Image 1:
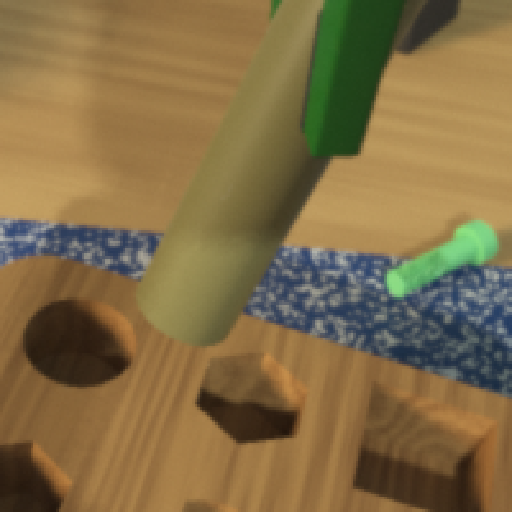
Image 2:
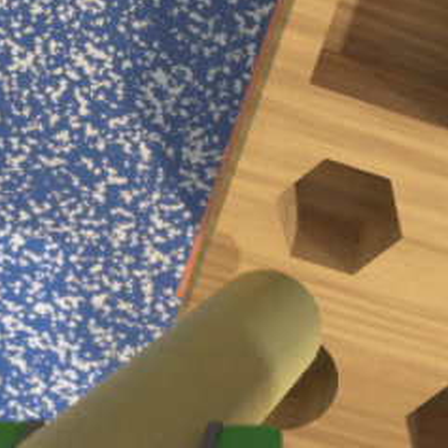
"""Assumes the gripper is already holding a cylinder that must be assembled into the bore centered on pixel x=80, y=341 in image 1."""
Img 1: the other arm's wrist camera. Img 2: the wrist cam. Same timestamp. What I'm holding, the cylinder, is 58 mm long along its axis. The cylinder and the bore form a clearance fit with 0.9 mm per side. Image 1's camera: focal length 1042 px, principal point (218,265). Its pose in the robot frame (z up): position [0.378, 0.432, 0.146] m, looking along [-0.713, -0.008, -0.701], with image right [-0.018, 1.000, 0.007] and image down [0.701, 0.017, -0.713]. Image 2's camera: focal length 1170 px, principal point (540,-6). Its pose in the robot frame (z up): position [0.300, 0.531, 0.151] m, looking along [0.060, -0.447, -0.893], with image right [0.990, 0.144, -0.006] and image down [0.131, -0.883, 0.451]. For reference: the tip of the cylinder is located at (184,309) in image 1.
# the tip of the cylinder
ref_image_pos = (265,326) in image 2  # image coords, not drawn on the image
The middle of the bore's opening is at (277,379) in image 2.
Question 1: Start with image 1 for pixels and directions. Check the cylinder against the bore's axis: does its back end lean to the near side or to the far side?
far side
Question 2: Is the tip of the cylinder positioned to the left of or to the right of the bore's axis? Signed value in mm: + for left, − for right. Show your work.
Tip at (184,309), bore at (80,341)
Gap along the axis ≈ 8.2 mm
Pushed straight in, it lands at (175,346)
Its miss has a component of 94.8 px right
Scale that way ≈ 7.09 px/mm
Offset = 94.8 / 7.09 = 13.4 mm
Answer: -13.4
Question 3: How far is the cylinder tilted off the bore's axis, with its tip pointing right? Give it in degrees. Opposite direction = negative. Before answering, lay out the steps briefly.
Tip at (184,309)
30 mm back along its center line: (280,132)
If it were straight, that would be at (222,143)
The difference has a component of 58.7 px right
At about 8.38 px/mm, that's 58.7 / 8.38 = 7.0 mm
Its back end leans asin(7.0 / 30) = 13° that way, so its tip points left
Answer: -13
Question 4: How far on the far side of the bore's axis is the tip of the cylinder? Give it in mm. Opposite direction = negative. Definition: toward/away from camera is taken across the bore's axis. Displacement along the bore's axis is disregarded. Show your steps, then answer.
Image 1: tip at (184,309), bore at (80,341)
Image 2: tip at (265,326), bore at (277,379)
Let g be the gap along the axis, d the offset away from image 1's camera, and s the offset to the right in image 1
s ≈ 13.4 mm
In image 1 it looks 5.9 mm out along the axis: 0.62 g + 0.78 d - 0.06 s = 5.9
In image 2 it looks -3.0 mm across the axis (right is positive): -1.0 d - 0.08 s = -3.0
Solving: g = 8.4 mm, d = 1.9 mm
Answer: 1.9
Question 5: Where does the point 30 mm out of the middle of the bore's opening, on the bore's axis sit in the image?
(99,185)
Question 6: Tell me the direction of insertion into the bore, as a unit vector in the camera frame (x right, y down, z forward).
[-0.17, 0.67, 0.72]
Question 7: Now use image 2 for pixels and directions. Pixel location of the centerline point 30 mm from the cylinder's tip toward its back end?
(163,425)
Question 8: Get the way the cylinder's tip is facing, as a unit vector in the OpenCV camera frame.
[0.09, -0.03, 1.00]
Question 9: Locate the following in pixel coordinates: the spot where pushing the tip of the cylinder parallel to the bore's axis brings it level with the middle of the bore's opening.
(276,290)
